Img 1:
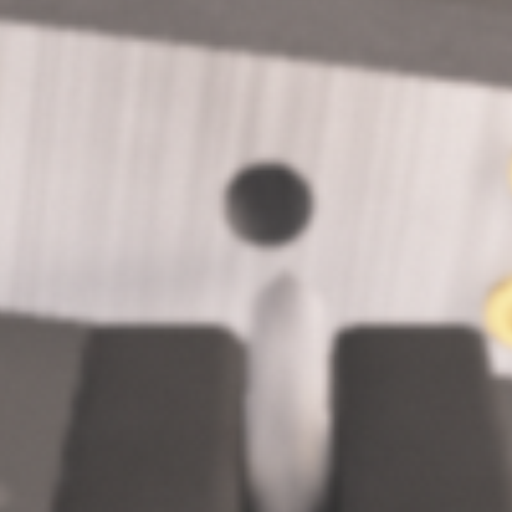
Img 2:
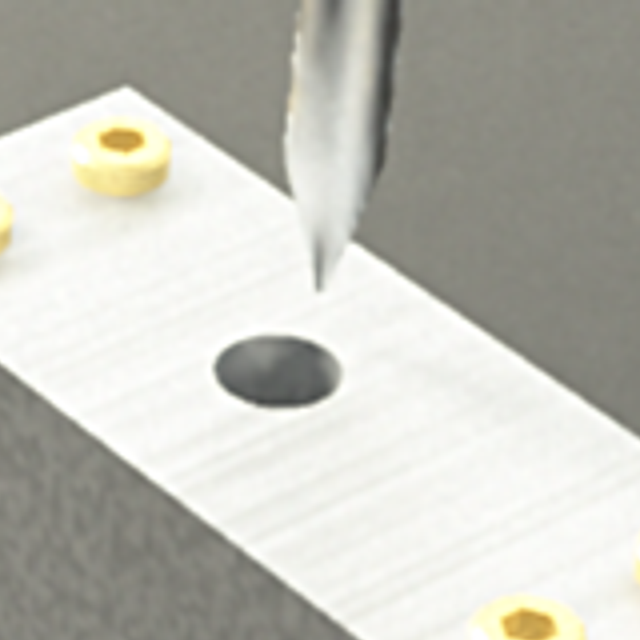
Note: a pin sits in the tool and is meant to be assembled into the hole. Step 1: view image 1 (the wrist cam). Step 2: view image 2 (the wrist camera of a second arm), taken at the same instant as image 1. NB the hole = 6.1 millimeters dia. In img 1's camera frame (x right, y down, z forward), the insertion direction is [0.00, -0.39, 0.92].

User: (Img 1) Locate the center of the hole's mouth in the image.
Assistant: (268, 205)
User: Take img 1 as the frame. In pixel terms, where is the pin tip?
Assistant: (286, 273)
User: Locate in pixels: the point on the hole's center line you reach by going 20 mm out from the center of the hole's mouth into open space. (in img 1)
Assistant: (265, 326)
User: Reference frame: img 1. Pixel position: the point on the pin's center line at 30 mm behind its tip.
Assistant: (286, 485)
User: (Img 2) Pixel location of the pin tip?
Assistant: (320, 290)
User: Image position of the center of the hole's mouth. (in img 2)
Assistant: (278, 371)
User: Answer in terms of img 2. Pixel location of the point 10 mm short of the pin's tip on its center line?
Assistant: (342, 87)
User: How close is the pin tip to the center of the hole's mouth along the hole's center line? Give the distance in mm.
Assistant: 1.8 mm
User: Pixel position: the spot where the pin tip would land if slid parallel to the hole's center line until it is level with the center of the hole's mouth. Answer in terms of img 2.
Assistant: (316, 325)
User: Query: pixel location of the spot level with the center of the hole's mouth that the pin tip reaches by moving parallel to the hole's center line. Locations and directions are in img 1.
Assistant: (286, 262)
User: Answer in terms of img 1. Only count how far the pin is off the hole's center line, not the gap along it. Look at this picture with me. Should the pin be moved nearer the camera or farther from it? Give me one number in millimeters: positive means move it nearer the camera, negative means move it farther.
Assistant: +4.0 mm
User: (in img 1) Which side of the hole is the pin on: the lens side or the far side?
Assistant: the far side
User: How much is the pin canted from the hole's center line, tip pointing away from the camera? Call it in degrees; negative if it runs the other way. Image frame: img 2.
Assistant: 0
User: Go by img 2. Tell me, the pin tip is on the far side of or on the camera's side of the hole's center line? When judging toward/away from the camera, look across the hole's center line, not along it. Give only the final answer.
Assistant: Far side
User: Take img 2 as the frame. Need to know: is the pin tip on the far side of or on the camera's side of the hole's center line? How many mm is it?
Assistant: Far side, 3.9 mm
